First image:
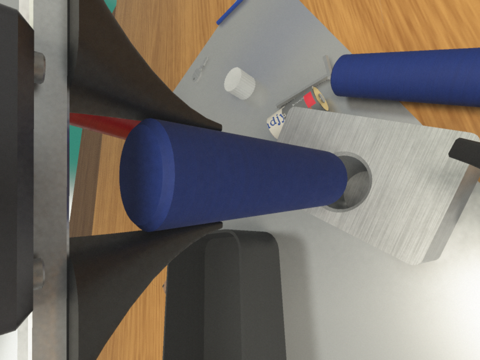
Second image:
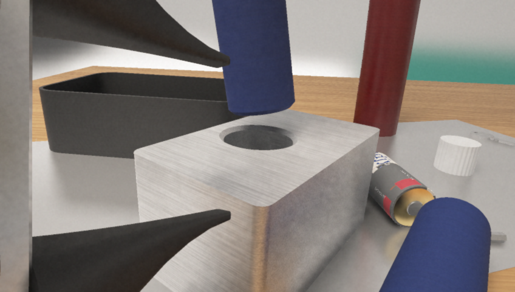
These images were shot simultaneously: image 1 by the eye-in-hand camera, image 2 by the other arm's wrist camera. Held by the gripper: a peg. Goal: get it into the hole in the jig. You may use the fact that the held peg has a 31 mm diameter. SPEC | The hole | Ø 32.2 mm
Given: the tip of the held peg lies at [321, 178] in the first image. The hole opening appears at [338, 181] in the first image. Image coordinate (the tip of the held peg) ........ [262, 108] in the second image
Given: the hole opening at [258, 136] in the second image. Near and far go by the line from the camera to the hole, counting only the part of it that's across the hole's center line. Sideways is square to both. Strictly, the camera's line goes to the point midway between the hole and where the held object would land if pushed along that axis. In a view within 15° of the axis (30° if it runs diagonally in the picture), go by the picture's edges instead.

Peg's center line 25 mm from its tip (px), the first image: [297, 177]
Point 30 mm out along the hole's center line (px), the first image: [313, 170]
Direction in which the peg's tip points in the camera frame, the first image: [0.70, 0.00, 0.71]
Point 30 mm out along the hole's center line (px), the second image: [262, 70]
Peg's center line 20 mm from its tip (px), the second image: [256, 64]
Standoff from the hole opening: 11.8 mm
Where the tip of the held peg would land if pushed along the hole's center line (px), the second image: [260, 132]
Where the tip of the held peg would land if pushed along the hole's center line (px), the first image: [330, 182]
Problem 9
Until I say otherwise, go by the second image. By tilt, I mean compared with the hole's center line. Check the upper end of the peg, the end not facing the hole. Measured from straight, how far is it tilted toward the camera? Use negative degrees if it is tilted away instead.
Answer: -2°
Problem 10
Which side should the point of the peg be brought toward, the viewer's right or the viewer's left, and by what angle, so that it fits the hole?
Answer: The viewer's left, 10°
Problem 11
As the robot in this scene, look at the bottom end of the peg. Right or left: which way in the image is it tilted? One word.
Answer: right
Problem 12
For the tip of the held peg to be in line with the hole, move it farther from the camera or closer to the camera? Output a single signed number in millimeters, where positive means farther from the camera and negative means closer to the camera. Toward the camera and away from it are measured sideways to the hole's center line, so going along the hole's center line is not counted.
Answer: -4.9
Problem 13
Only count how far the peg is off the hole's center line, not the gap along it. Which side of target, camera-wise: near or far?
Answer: Far.
